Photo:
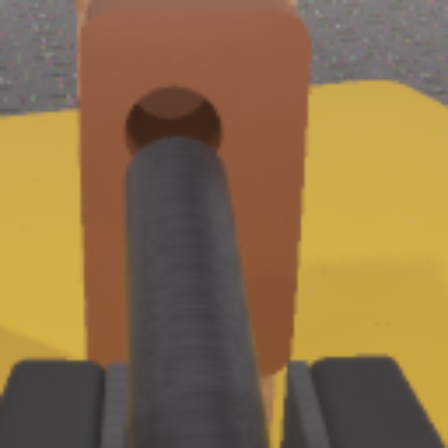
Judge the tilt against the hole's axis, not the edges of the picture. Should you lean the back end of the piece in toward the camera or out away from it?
toward

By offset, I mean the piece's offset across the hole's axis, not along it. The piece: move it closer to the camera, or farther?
Closer

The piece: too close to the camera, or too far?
Too far
